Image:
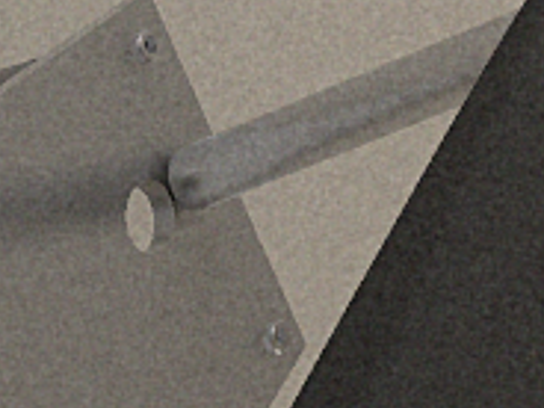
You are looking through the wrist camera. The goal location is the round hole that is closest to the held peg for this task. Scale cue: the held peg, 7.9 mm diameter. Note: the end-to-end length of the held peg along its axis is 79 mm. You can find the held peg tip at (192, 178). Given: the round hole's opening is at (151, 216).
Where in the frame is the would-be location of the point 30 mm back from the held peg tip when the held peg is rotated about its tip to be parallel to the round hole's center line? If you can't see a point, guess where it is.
(413, 117)

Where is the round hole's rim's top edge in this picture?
(145, 180)

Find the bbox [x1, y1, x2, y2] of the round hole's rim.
[126, 179, 174, 254]

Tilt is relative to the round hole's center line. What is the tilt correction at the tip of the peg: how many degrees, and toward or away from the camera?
3° toward the camera

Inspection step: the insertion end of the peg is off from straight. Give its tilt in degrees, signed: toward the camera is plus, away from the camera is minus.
-3°

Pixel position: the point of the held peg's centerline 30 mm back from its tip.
(401, 93)

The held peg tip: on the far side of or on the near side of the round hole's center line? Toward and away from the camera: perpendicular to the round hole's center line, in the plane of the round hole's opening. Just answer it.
Far side

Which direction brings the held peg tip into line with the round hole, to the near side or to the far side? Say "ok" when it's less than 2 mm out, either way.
Near side

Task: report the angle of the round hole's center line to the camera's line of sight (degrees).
53 degrees

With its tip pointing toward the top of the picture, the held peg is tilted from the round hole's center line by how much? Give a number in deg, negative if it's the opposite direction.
-6

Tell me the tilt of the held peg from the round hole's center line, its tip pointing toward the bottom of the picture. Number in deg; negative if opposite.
6

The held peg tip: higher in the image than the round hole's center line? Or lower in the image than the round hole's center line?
Higher

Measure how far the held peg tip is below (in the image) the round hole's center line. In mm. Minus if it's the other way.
-3.0

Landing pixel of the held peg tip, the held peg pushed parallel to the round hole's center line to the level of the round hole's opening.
(181, 181)
